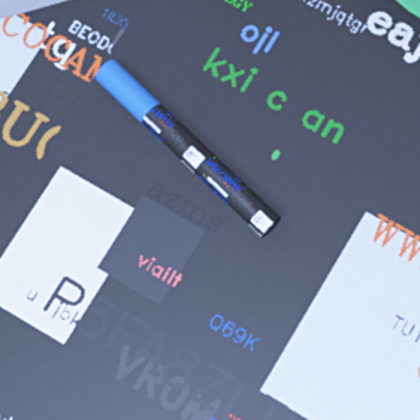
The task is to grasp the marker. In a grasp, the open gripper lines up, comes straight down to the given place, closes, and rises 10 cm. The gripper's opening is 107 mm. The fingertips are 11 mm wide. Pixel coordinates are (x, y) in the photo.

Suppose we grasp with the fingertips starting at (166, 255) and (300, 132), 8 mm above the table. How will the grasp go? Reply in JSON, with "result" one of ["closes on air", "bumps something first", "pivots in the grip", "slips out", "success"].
{"result": "success"}
